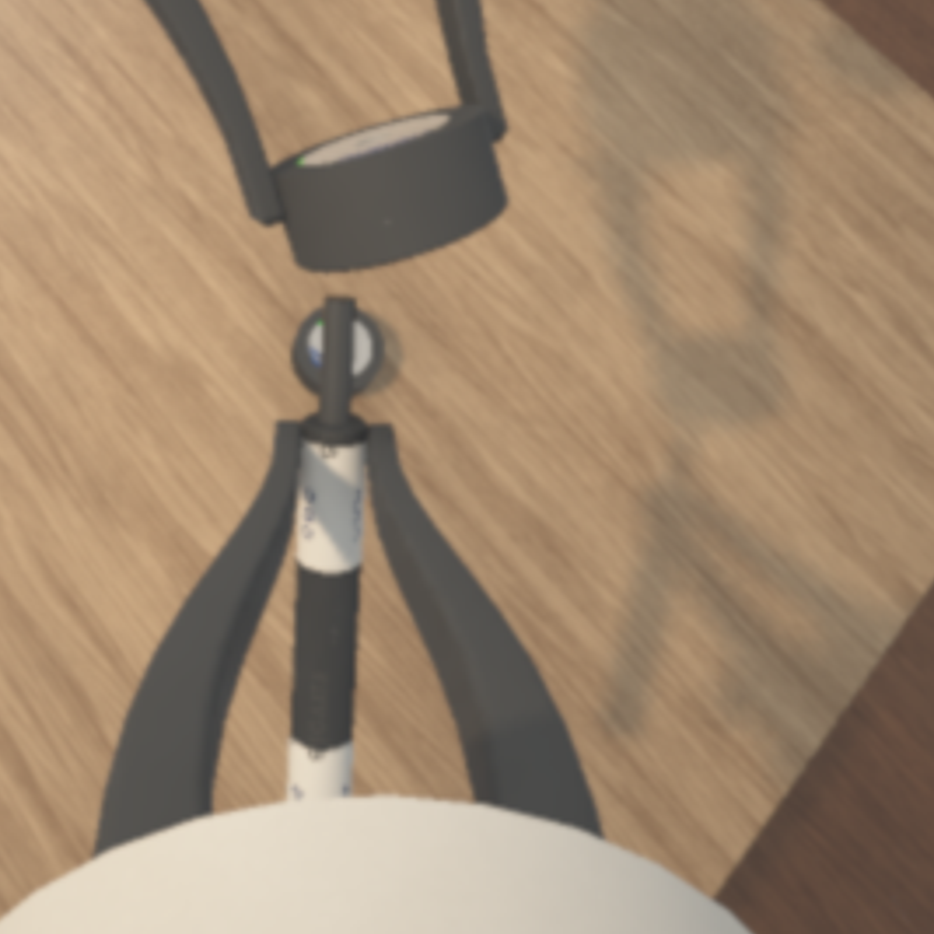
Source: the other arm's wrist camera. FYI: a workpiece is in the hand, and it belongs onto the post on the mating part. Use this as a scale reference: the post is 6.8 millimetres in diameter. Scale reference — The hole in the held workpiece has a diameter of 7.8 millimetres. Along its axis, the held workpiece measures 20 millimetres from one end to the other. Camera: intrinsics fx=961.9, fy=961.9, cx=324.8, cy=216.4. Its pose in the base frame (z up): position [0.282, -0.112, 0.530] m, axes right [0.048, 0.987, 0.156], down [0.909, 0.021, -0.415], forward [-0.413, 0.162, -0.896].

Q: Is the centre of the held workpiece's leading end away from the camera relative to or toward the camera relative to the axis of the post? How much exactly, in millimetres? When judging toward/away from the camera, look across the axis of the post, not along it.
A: Hard to tell from this view: probably between 0 mm and 15 mm away. I'd look again from closer, or from another side.

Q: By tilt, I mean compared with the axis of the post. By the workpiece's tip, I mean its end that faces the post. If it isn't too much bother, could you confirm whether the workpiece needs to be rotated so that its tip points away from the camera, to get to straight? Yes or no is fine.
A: No

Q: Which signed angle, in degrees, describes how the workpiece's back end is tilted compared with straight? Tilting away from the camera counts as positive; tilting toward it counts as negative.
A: -7°

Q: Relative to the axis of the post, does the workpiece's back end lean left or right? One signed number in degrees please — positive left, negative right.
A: 19

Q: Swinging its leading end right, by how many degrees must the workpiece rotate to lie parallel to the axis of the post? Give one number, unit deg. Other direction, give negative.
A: -19

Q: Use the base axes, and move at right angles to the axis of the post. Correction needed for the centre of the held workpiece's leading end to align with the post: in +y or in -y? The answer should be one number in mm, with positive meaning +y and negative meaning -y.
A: -12

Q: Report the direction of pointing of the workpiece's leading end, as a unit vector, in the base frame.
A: [0.78, 0.34, -0.52]

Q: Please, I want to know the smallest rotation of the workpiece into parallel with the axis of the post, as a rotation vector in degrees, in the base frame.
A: [-10, -2, -17]

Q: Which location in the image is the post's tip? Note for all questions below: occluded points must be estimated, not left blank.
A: (340,298)

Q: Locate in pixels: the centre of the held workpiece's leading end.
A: (401,232)

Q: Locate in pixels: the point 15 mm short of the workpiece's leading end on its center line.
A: (379,161)

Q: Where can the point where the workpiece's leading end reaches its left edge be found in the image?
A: (296,262)

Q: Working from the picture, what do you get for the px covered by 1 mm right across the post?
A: 5.0

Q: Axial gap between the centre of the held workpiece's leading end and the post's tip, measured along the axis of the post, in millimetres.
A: 13 mm

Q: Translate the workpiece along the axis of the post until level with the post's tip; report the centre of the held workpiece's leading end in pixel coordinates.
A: (397,298)

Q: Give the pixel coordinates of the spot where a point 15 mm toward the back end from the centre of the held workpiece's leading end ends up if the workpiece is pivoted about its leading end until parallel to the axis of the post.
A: (404,157)
